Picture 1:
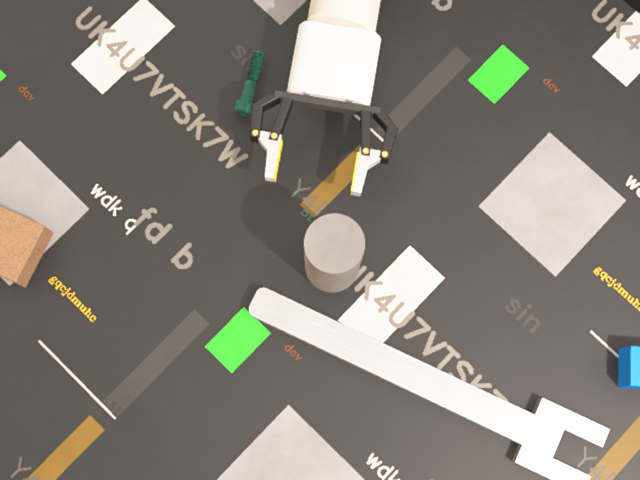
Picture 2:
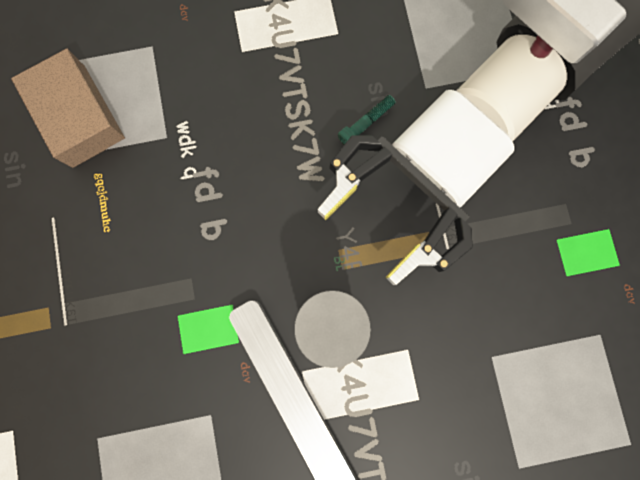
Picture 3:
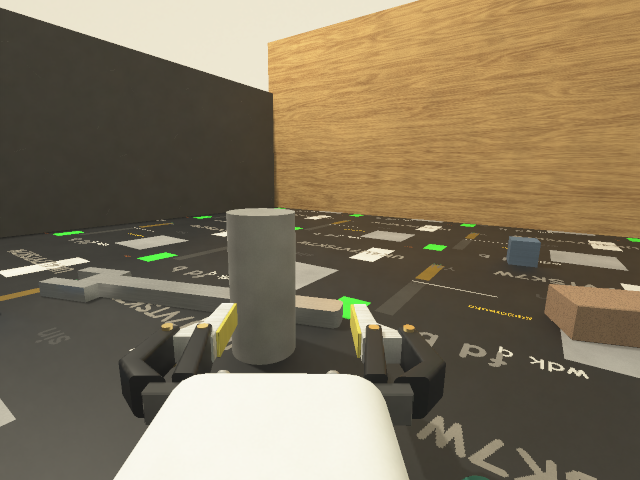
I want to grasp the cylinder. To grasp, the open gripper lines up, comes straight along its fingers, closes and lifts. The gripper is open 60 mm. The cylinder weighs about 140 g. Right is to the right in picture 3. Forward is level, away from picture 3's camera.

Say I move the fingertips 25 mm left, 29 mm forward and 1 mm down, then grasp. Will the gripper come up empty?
Yes.

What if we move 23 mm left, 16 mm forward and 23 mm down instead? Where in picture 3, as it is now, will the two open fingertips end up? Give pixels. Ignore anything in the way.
[206, 338] and [307, 339]

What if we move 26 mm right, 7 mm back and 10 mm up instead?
[284, 302] and [403, 303]

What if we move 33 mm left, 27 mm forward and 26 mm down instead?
[197, 334] and [293, 334]

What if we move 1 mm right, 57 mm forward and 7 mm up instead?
[258, 270] and [344, 271]

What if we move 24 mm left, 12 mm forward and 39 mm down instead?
[204, 366] and [306, 367]

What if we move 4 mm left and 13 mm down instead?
[231, 337] and [342, 337]
